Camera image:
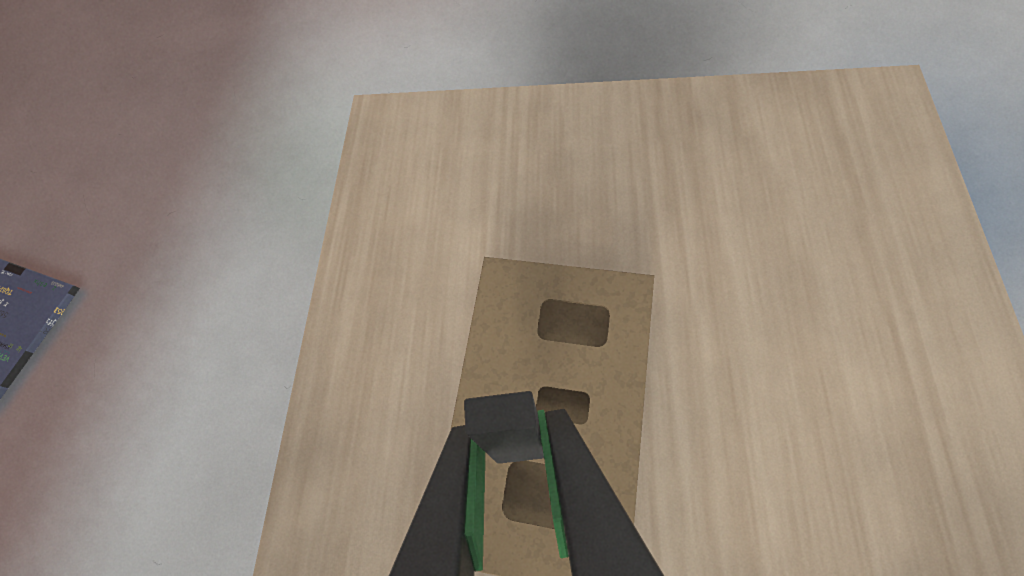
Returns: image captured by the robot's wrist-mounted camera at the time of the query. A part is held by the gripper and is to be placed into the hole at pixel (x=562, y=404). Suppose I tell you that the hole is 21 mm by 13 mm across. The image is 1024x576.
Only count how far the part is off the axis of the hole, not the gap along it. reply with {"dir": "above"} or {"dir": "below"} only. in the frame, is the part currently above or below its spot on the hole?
{"dir": "below"}

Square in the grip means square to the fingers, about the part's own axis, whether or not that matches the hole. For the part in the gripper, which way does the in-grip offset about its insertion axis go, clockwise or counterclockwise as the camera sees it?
clockwise

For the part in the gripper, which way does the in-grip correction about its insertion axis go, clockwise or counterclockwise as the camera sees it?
counterclockwise

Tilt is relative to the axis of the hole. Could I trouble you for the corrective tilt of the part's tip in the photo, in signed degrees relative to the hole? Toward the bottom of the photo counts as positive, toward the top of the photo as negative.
-5°

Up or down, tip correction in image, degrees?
Up 5°

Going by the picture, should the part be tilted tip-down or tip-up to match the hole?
tip-up

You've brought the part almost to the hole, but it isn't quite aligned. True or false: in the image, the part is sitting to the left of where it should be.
True

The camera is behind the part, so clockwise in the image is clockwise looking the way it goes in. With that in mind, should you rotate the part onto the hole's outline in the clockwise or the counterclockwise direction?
Rotate it in the clockwise direction.

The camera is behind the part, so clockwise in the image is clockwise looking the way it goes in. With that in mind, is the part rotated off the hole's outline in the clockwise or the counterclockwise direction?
It's rotated off in the counterclockwise direction.

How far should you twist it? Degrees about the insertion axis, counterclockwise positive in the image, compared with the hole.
-16
